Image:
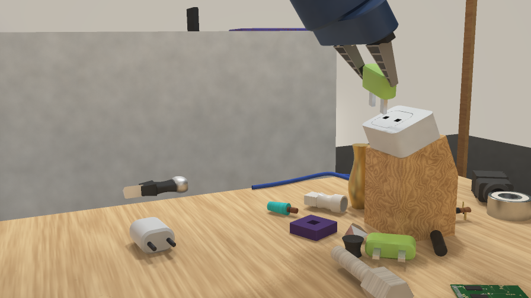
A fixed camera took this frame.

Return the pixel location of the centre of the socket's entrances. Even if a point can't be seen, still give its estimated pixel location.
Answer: (391,118)
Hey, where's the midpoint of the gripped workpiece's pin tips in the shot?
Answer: (377,109)
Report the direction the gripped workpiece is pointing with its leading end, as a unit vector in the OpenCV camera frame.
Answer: [0.05, 0.89, 0.45]
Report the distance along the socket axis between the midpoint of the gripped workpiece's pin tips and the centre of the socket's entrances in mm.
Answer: 17 mm
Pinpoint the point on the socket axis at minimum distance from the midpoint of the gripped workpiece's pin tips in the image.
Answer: (386,104)
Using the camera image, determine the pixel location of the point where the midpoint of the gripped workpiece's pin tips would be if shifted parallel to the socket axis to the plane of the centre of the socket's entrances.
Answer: (382,124)
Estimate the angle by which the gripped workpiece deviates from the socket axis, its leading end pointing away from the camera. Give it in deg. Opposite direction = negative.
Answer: +6
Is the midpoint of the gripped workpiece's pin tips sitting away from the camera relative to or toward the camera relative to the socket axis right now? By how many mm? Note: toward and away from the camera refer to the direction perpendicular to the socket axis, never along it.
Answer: Can't tell exactly from this view: probably between 16 mm toward and 3 mm toward. A closer look or another angle would help.
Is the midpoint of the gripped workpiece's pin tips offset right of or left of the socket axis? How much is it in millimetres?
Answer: Left, 10 mm
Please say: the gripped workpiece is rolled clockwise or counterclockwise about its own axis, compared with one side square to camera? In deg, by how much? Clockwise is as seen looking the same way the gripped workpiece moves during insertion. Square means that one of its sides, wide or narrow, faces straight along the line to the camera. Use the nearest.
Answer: Counterclockwise, 31 degrees
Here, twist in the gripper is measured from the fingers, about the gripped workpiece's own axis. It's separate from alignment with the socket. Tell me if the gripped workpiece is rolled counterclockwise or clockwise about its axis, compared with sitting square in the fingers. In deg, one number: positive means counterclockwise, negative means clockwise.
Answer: +2
